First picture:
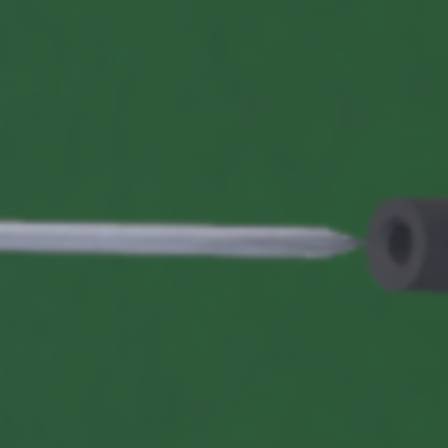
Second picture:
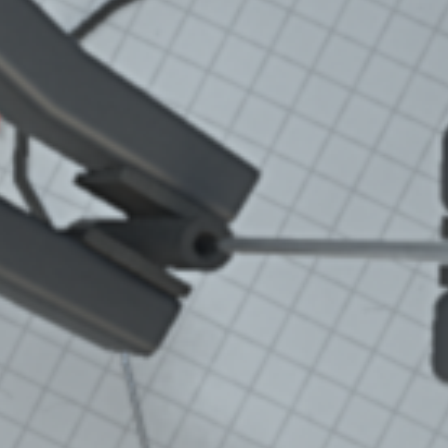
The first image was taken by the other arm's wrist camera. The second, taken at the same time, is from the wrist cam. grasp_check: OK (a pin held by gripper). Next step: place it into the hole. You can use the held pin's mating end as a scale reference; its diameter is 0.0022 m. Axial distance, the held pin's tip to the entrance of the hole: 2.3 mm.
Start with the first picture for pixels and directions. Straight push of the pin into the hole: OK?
Yes. It's lined up and straight, so guide it straight in.
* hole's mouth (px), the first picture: [394, 244]
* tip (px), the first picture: [364, 243]
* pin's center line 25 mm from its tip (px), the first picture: [43, 237]
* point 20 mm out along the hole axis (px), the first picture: [137, 239]
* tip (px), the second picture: [217, 244]
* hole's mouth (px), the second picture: [208, 244]
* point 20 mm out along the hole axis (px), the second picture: [295, 247]
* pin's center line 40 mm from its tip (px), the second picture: [419, 250]
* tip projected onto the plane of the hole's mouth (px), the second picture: [208, 244]
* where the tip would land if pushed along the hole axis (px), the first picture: [394, 244]
